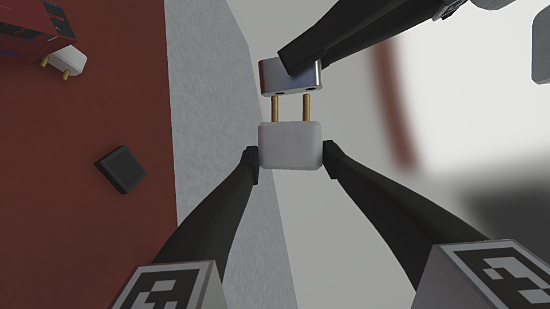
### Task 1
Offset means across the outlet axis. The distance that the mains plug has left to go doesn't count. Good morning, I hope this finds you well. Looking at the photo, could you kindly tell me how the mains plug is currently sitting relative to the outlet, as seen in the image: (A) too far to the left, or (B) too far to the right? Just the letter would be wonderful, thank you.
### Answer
A
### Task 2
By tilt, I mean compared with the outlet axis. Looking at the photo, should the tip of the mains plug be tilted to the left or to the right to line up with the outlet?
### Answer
To the left.
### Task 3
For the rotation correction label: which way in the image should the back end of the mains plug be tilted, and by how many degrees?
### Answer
Right, 4°
